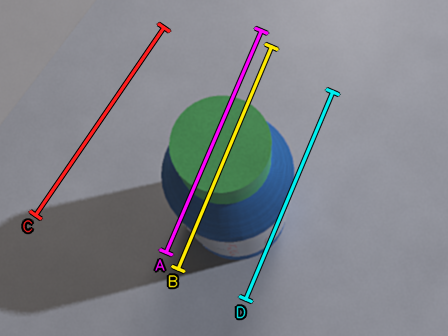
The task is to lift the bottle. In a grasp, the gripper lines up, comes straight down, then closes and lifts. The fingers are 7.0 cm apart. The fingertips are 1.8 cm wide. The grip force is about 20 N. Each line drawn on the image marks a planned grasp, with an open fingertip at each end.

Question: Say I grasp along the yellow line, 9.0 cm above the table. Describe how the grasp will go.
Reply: It's held firmly, and lifts cleanly.
